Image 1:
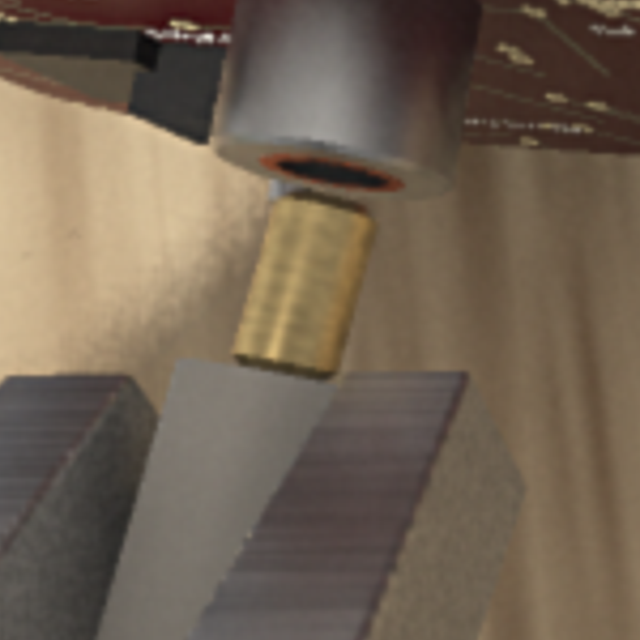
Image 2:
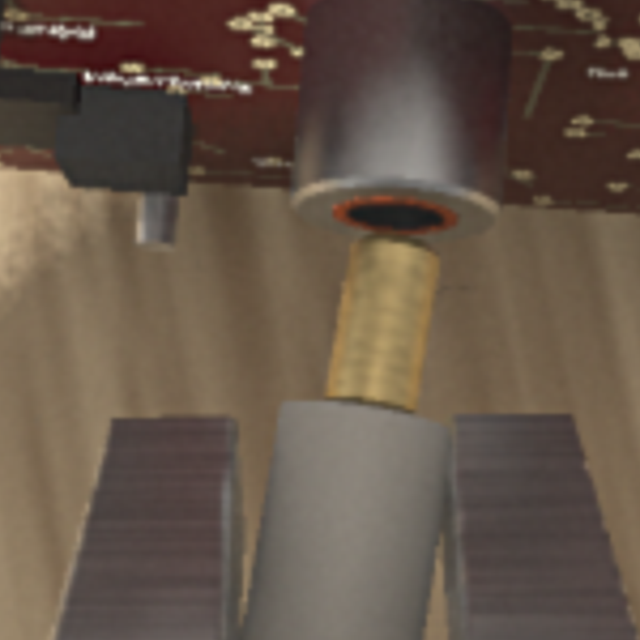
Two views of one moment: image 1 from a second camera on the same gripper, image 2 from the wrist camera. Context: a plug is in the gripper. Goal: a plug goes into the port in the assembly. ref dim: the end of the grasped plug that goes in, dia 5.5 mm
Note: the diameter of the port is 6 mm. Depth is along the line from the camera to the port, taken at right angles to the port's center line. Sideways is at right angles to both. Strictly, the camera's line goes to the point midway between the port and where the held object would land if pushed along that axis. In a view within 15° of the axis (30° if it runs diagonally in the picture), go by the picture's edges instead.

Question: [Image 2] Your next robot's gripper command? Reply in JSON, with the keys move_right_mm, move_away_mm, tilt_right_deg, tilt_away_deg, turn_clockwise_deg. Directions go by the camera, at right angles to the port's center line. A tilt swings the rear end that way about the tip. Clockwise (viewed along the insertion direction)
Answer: {"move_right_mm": -0.2, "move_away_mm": 0.1, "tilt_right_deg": 5, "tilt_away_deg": 0, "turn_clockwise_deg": 0}
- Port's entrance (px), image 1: [333, 173]
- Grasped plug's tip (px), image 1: [331, 199]
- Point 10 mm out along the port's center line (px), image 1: [304, 336]
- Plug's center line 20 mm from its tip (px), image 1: [240, 529]
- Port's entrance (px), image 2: [395, 216]
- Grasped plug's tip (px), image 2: [397, 241]
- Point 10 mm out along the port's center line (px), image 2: [384, 378]
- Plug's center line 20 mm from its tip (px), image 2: [342, 571]
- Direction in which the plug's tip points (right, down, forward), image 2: [0.16, -0.97, 0.17]
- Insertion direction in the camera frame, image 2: [0.07, -0.98, 0.17]
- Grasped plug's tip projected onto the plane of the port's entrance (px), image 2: [399, 215]
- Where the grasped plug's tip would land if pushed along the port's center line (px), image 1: [336, 173]
